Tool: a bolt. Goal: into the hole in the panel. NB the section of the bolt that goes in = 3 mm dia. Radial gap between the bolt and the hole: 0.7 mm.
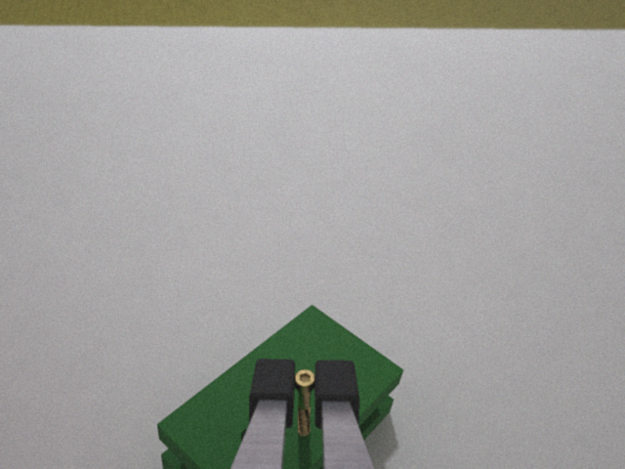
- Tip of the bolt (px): [303, 430]
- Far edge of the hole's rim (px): [251, 429]
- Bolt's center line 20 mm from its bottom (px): [304, 383]
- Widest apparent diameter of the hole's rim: 18 px
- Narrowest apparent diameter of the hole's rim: 16 px
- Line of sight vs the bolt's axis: 29°
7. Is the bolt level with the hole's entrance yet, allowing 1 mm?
Yes
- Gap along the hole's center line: 0.3 mm
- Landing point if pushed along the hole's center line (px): [303, 431]
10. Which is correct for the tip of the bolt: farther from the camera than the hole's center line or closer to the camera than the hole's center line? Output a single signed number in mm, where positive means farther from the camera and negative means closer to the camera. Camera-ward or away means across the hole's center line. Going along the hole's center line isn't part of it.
3.0
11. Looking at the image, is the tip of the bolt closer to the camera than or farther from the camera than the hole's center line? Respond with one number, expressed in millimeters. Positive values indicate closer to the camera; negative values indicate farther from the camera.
-3.0
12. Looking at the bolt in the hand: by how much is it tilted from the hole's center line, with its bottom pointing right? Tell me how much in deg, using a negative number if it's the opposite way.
4
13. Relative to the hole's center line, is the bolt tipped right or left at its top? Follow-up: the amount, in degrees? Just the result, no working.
Left, 4°
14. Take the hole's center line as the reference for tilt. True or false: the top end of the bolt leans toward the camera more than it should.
True
